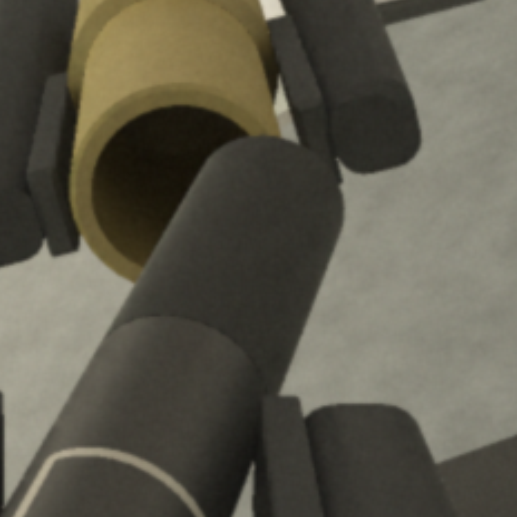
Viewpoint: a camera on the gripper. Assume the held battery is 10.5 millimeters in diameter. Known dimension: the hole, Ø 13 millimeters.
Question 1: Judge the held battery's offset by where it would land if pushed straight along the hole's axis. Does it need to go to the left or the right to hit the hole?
left
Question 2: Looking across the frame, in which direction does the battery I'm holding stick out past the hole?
To the right.
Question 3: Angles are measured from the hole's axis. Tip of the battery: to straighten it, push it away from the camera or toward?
Away
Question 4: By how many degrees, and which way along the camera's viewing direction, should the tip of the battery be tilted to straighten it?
6° away from the camera
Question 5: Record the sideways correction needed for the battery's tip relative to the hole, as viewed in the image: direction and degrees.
Left, 17°
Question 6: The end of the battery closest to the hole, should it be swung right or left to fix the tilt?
It should be swung left.
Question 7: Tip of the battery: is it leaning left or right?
Right.
